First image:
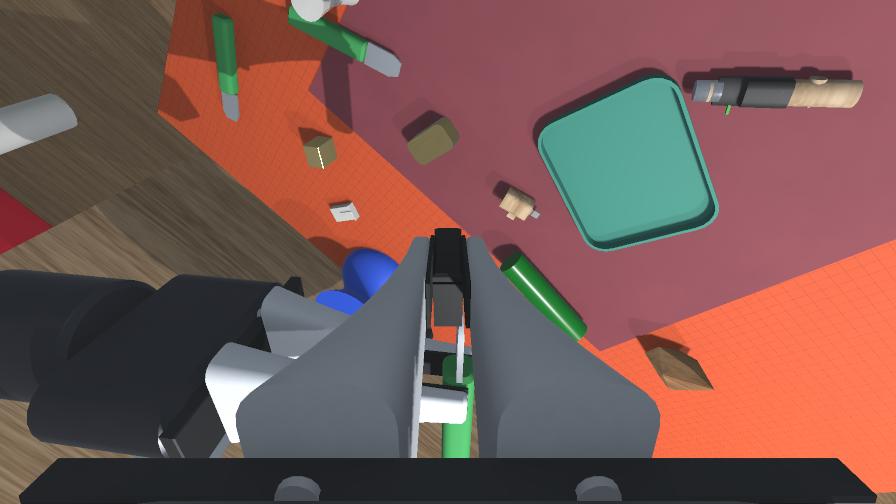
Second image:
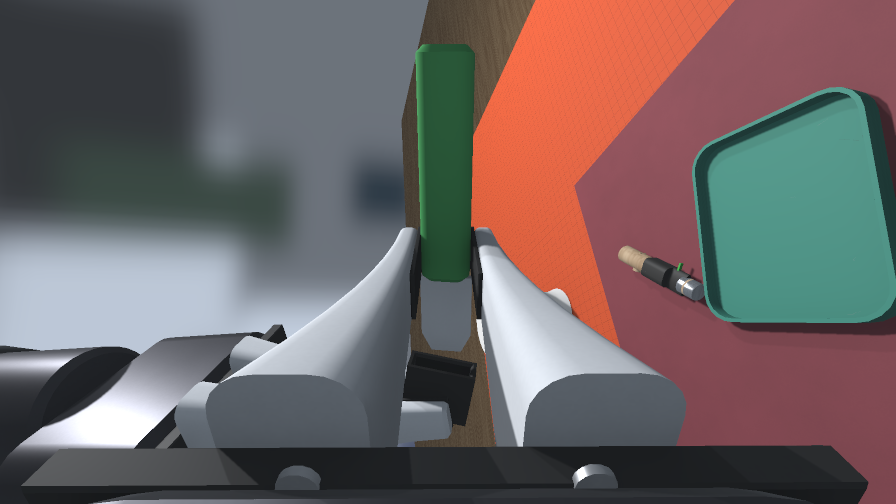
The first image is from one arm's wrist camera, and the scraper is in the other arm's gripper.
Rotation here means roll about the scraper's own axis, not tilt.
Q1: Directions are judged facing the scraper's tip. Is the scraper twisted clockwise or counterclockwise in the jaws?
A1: Counterclockwise
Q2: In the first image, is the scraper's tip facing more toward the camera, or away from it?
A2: Toward
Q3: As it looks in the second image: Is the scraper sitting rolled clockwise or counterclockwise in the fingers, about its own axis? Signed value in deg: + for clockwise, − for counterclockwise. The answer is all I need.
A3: 7
